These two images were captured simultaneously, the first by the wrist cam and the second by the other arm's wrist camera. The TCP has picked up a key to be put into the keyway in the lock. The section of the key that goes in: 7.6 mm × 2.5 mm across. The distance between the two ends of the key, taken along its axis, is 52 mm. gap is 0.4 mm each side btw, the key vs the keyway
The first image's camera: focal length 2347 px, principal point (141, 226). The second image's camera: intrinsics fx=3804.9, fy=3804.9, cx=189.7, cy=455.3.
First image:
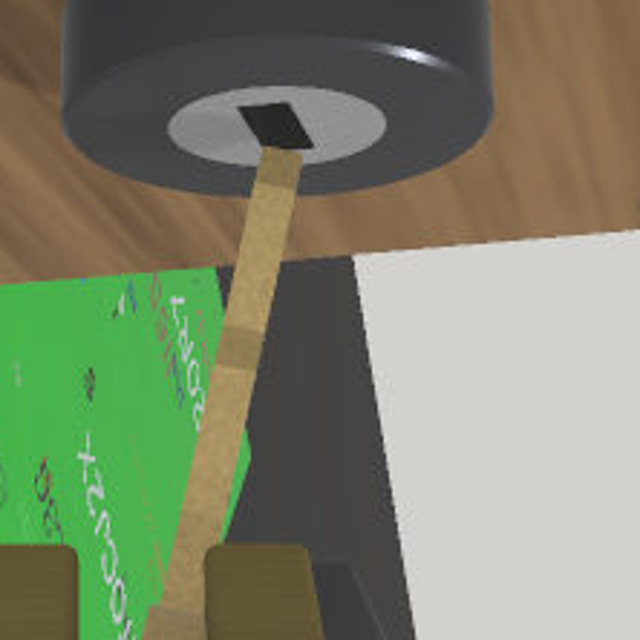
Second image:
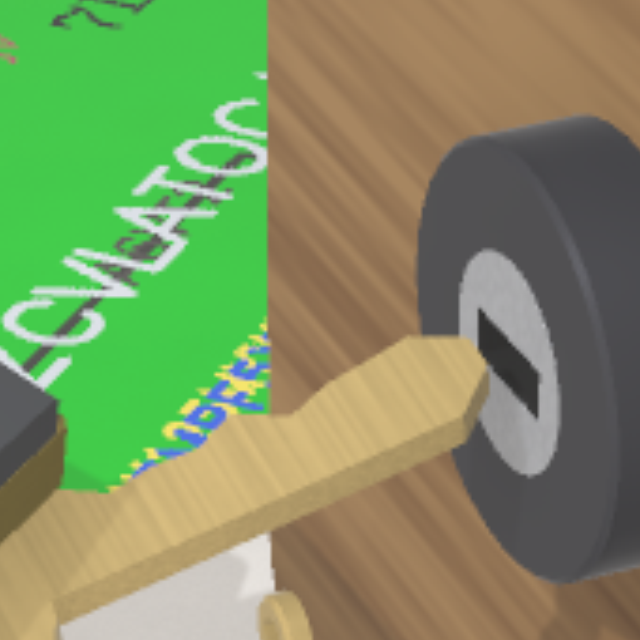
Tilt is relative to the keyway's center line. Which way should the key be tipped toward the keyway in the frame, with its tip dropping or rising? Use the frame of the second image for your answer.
dropping
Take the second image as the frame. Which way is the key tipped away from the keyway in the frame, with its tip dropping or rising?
rising
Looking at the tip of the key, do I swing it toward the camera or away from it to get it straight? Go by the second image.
Away
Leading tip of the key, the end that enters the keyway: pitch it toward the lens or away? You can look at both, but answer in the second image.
Away
